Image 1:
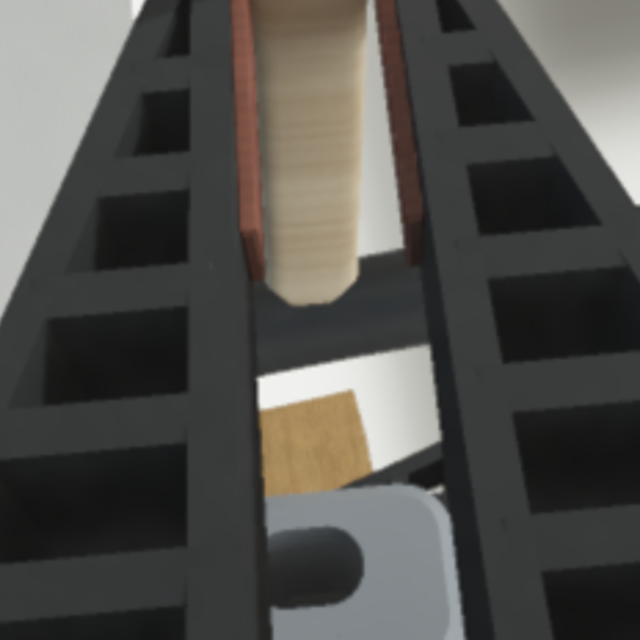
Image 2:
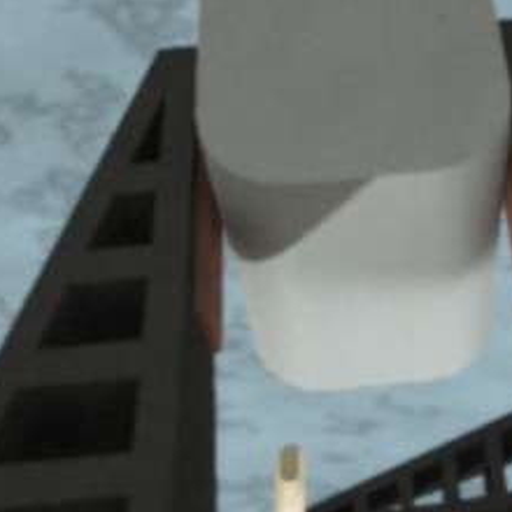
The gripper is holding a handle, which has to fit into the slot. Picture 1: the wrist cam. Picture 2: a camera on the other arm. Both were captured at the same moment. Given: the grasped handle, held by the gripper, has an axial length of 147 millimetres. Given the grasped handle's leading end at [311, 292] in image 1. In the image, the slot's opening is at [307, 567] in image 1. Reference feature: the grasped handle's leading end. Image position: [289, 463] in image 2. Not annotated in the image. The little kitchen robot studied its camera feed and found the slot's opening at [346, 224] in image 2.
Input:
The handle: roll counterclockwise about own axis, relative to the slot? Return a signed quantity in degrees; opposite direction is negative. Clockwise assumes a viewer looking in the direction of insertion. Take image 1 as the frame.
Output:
2
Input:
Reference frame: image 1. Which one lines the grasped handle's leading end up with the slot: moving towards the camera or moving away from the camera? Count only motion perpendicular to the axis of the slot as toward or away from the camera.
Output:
towards
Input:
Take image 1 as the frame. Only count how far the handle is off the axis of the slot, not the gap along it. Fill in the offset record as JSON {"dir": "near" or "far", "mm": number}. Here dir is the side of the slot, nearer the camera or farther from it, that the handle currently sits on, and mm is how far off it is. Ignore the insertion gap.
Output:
{"dir": "far", "mm": 12}
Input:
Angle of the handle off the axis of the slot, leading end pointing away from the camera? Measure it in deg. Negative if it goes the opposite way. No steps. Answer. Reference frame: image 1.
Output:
-4
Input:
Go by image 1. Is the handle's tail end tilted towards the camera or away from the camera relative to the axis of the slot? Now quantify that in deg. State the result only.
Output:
away, 4°
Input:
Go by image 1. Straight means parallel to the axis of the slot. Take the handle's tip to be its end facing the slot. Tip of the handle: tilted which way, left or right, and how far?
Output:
4° to the left
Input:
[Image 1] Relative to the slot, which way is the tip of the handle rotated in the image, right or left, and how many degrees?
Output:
Left, 4 degrees
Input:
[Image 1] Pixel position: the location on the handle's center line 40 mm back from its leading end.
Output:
[309, 51]
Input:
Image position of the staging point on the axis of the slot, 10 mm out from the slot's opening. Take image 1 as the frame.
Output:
[302, 545]
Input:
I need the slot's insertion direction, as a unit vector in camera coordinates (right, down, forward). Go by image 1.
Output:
[0.04, 0.62, 0.78]
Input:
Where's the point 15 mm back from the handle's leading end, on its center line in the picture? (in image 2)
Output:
[291, 503]
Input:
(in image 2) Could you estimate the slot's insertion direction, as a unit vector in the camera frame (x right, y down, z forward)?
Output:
[-0.02, -0.64, -0.77]
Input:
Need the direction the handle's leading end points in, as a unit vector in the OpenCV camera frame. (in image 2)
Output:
[0.05, -0.68, -0.73]
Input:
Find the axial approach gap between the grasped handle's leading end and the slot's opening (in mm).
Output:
58 mm
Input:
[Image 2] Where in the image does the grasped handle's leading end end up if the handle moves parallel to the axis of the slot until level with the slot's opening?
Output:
[238, 269]
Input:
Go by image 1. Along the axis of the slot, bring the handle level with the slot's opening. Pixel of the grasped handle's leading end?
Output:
[333, 472]
